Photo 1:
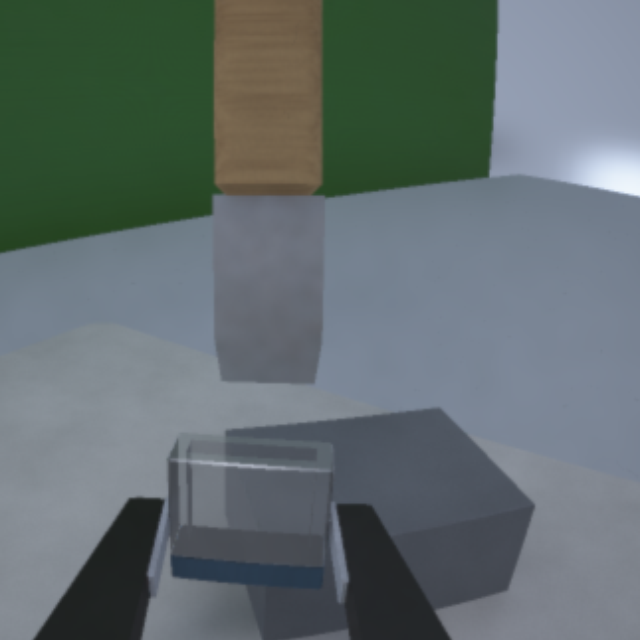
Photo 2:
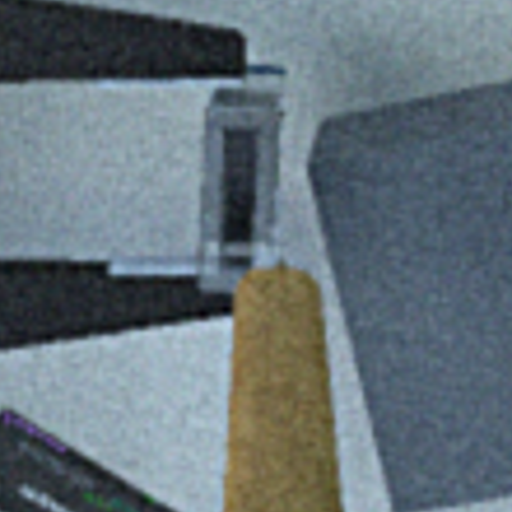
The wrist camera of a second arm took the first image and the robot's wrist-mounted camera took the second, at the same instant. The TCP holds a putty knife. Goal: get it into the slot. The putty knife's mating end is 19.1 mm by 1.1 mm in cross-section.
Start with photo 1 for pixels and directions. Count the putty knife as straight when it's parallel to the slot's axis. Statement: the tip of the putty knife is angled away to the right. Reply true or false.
true
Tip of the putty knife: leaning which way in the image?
Right
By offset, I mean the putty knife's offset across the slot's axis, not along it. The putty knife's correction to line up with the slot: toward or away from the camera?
Toward
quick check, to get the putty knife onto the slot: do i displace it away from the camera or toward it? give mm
toward the camera, 5.7 mm
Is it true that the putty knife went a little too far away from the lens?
Yes
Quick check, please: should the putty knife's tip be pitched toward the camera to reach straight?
No
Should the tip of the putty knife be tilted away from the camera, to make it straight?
Yes
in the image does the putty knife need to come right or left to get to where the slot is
left
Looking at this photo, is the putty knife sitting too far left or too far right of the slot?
It's sitting too far right.
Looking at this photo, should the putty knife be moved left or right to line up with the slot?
It should be moved left.
